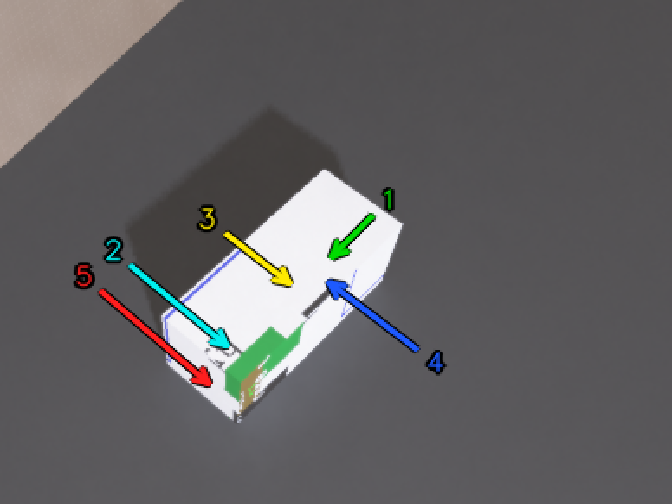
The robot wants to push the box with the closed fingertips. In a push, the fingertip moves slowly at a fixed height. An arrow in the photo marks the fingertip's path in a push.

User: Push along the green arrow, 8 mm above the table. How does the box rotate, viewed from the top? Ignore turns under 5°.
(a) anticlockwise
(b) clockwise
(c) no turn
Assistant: c
